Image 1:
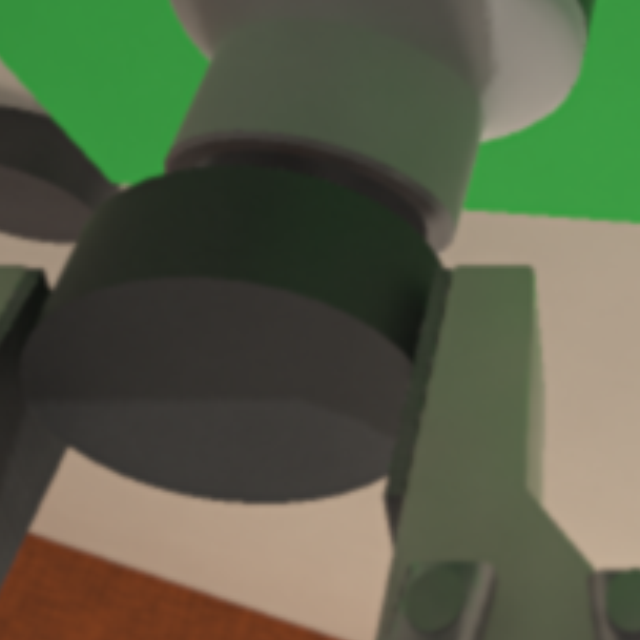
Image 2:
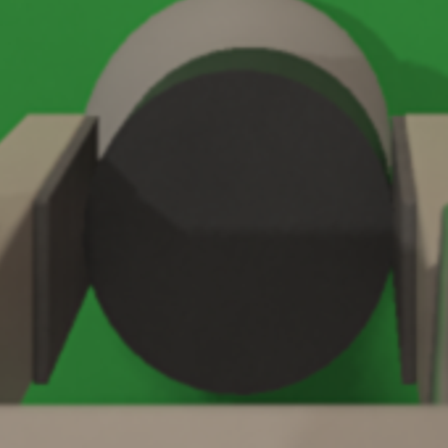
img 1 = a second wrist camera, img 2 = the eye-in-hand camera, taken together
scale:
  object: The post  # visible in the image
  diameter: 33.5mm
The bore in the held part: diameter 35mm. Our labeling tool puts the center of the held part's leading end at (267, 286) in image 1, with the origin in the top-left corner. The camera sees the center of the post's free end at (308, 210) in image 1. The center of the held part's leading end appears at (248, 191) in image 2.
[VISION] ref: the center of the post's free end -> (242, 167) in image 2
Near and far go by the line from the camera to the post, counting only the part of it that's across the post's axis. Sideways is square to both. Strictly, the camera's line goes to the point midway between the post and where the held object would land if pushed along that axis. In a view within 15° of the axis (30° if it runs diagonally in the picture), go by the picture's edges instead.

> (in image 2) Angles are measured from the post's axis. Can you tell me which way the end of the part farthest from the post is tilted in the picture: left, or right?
Left
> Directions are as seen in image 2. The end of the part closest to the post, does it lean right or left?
It leans right.
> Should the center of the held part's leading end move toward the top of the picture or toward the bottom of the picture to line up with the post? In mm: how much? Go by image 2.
Up, 2.1 mm
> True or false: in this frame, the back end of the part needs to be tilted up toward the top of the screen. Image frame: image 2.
True
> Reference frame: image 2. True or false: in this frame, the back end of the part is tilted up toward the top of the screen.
False
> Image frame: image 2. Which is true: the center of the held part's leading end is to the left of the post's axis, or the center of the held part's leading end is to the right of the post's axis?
Right
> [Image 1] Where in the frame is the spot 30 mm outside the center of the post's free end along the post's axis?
(200, 506)
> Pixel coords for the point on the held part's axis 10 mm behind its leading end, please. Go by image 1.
(238, 375)
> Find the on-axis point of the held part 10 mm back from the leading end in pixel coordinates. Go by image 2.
(240, 221)
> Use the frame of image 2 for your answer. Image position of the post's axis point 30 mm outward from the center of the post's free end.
(249, 198)
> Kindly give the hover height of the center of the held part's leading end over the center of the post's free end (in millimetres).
9.6 mm
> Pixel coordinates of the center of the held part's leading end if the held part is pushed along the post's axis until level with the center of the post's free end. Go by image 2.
(246, 182)
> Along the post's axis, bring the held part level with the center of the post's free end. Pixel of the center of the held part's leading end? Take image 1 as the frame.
(298, 201)
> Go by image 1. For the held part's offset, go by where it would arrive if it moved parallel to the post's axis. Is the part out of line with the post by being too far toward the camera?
Yes
